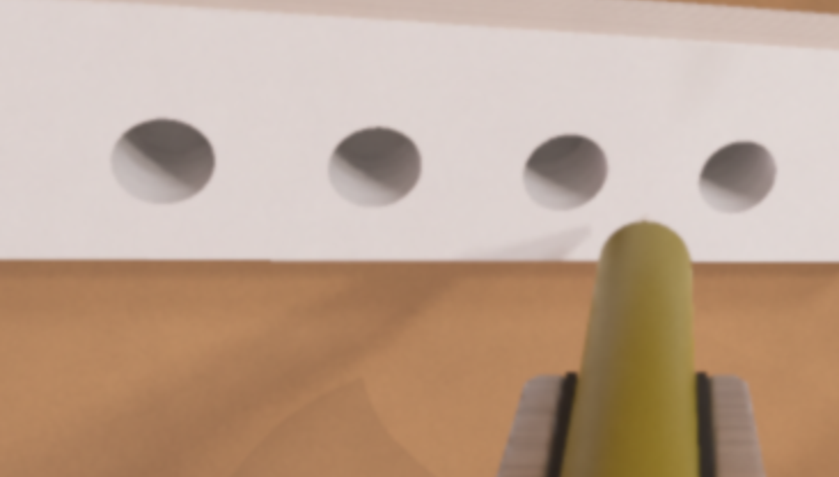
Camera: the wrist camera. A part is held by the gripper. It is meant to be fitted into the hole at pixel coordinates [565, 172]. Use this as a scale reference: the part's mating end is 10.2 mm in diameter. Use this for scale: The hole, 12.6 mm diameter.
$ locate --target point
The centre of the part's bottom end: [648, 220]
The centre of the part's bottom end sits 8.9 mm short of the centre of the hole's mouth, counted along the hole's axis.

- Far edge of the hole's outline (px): [580, 206]
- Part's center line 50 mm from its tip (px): [635, 400]
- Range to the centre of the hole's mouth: 16.9 cm
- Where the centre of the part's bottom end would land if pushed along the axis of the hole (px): [633, 189]
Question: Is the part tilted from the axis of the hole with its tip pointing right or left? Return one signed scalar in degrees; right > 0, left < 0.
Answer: 11
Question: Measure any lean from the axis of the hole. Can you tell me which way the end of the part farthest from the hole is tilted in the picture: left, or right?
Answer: Left
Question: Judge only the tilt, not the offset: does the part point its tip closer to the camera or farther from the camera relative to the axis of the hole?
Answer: Farther
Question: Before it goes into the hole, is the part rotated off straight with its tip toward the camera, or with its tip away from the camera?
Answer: It's rotated with its tip away from the camera.
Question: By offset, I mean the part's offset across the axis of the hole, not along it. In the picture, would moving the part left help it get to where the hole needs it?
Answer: Yes
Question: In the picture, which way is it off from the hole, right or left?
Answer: right
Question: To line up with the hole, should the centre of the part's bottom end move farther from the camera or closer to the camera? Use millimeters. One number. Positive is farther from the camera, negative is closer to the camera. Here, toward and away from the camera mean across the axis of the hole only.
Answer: -7.3
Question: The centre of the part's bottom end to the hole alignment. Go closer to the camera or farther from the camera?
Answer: Closer
